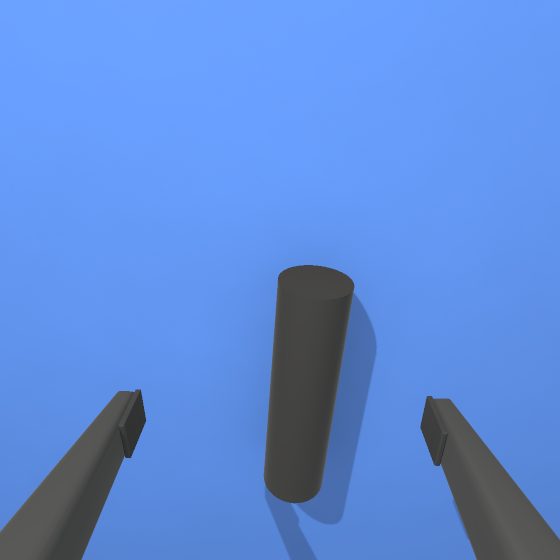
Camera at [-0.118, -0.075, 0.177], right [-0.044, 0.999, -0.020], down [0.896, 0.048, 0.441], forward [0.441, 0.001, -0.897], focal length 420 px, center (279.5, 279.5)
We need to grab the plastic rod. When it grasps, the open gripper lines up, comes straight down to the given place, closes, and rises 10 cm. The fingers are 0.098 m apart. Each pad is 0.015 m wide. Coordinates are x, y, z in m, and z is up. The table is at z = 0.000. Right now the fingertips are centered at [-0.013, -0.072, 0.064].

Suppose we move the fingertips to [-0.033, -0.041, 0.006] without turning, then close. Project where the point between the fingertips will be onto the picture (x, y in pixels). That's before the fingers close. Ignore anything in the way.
[354, 287]

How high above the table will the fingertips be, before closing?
0.006 m

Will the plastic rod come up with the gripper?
Yes
